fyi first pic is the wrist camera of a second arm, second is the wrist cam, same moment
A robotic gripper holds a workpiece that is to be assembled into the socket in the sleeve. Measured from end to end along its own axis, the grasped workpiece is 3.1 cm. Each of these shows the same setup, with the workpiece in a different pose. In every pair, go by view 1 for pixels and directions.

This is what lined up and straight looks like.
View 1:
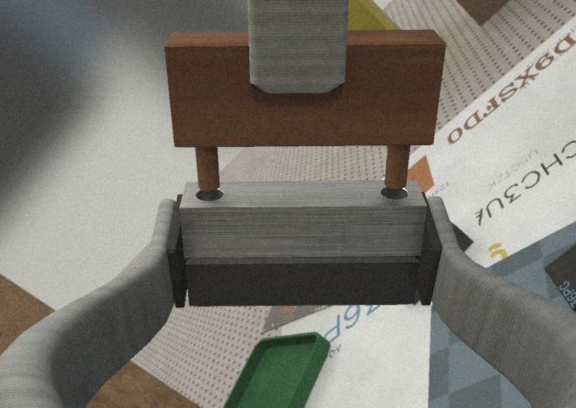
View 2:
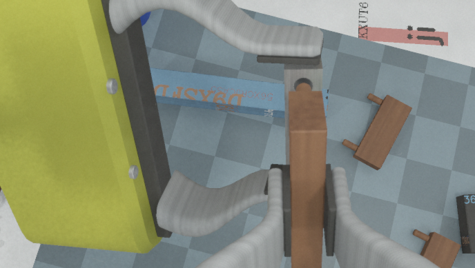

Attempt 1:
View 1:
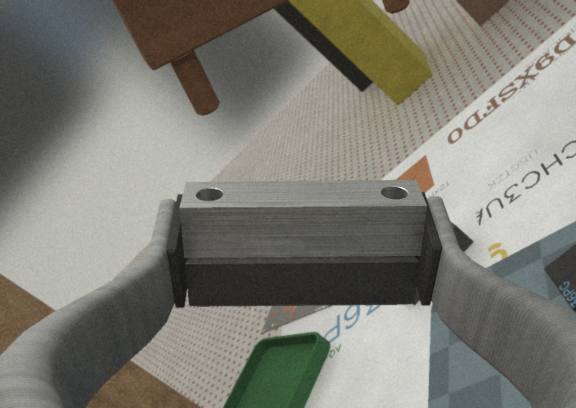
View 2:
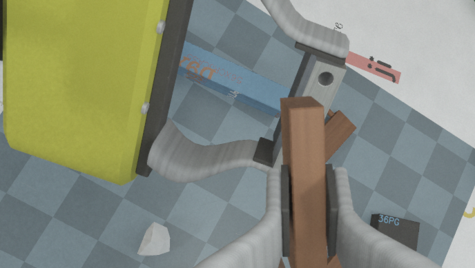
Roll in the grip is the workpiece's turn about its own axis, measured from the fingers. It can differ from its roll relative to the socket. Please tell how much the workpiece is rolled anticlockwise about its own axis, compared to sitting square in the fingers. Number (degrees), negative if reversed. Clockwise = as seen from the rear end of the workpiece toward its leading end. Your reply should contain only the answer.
1
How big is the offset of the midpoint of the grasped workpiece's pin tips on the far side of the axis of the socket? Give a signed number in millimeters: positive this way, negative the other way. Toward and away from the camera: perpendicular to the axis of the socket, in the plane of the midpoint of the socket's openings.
-6.1
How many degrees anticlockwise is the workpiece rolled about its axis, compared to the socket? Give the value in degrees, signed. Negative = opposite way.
20

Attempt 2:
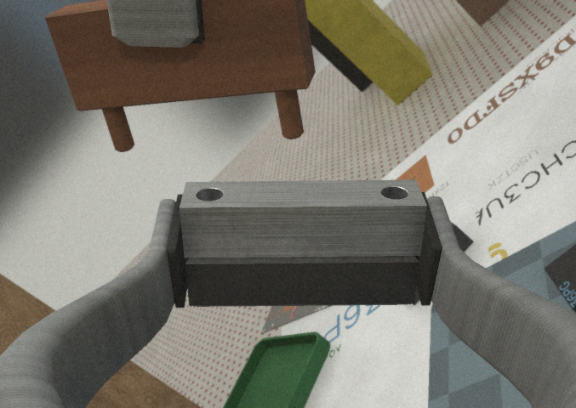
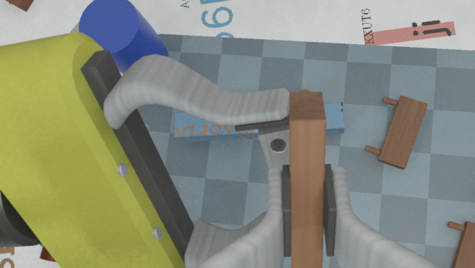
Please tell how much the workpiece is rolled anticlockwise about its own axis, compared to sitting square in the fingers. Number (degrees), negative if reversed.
0
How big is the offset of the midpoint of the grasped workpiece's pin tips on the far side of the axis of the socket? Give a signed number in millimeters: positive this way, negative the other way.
9.7
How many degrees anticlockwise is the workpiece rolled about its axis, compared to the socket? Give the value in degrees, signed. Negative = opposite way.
-12
